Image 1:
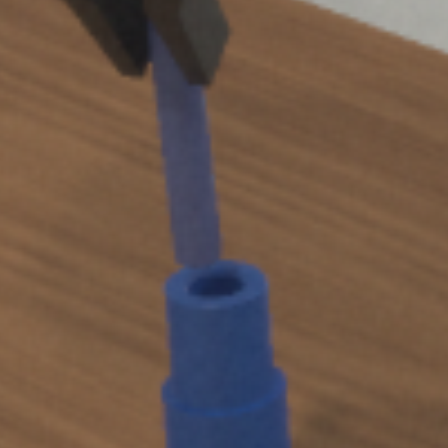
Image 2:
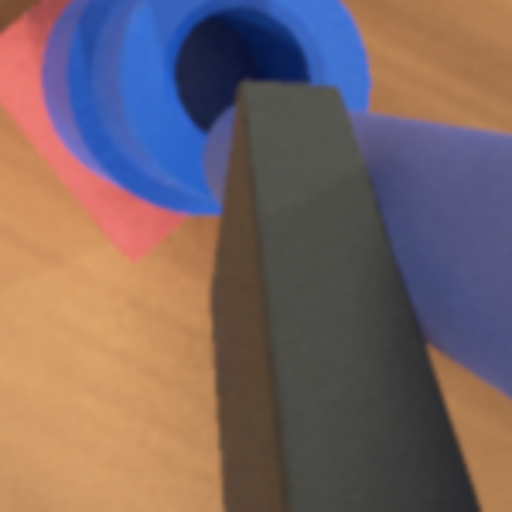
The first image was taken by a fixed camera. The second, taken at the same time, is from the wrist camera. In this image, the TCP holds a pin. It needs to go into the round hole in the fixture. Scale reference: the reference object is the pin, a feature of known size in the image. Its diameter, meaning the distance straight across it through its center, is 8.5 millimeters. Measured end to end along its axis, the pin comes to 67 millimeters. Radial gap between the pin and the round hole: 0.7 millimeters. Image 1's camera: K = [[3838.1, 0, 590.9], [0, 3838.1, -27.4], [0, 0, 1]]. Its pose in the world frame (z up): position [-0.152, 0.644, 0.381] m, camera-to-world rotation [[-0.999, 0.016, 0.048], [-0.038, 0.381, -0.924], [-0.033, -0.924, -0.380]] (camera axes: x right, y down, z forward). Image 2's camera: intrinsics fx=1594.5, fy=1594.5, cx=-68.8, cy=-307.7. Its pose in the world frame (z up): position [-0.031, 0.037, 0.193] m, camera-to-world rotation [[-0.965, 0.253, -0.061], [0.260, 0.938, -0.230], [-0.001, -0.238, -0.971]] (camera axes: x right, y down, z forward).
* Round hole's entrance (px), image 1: x=215, y=282
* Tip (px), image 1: x=199, y=257
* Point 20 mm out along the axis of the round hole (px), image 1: x=207, y=180
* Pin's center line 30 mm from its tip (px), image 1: x=180, y=101
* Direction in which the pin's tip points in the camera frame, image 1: [0.06, 0.92, 0.39]
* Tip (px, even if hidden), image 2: x=265, y=162
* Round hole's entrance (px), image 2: x=244, y=76
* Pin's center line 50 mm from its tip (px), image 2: x=509, y=255
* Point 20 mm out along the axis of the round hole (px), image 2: x=307, y=75
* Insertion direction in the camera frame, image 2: [0.00, 0.24, 0.97]
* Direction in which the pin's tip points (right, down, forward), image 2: [0.03, 0.22, 0.97]
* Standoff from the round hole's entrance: 7.5 mm
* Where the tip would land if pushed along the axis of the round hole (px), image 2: x=244, y=157
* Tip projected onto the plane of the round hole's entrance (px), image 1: x=202, y=296
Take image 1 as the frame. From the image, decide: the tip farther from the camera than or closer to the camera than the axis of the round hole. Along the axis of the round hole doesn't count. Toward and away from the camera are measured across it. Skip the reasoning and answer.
Closer
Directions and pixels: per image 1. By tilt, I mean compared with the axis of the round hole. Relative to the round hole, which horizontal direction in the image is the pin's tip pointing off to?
Right
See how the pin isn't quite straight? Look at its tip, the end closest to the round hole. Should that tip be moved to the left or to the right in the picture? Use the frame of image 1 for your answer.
Left
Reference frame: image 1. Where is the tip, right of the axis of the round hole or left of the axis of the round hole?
Left
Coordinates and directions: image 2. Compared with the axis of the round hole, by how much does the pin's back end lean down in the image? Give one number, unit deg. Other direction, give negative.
1
